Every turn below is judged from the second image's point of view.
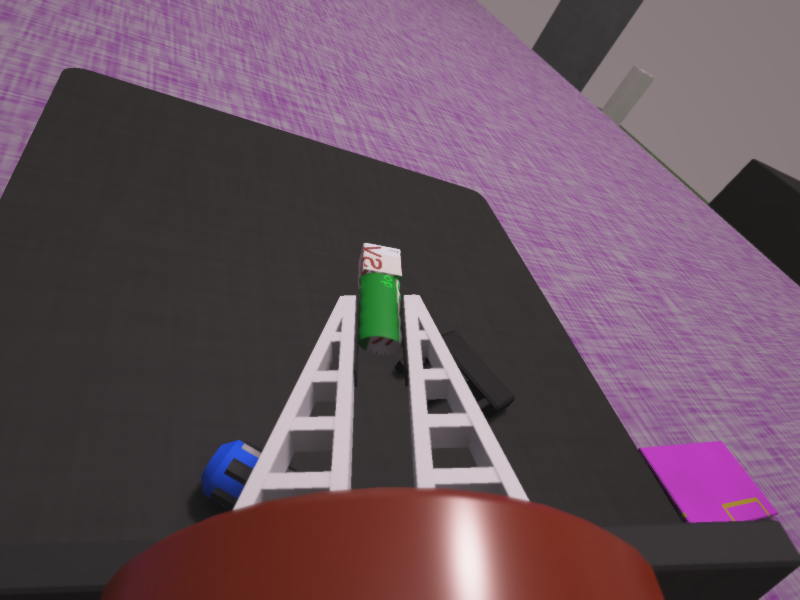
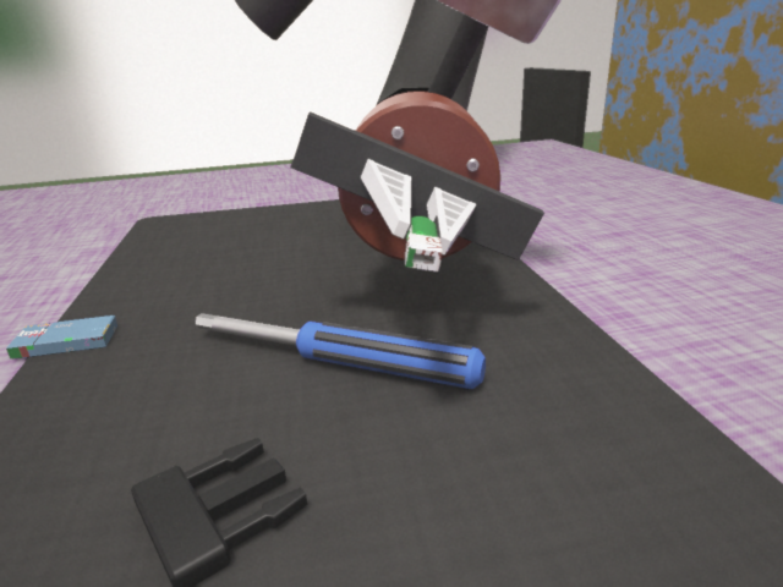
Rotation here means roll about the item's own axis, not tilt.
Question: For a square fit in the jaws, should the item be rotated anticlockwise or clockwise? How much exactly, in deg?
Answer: Clockwise, 14°
